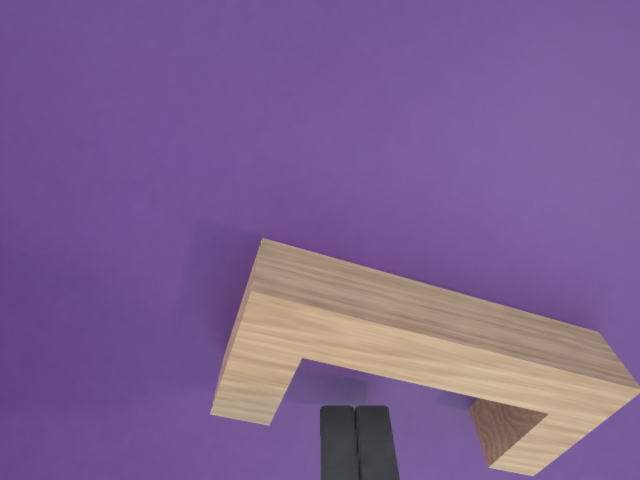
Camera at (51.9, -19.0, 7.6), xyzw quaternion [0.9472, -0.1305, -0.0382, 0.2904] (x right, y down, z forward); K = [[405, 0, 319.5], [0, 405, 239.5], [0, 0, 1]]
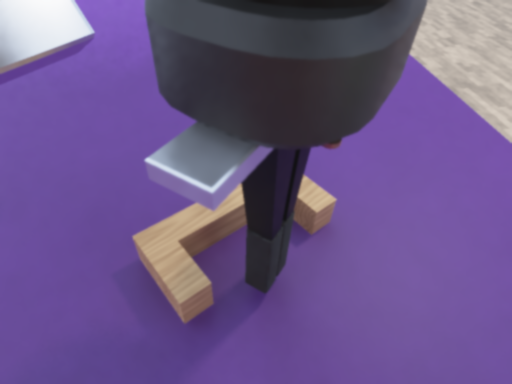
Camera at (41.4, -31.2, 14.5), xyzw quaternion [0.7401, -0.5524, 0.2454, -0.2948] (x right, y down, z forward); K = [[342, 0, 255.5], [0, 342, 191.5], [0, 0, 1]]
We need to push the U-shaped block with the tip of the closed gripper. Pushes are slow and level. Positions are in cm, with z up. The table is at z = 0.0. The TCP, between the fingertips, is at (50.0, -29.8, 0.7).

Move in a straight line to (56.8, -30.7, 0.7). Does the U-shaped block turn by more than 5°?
Yes
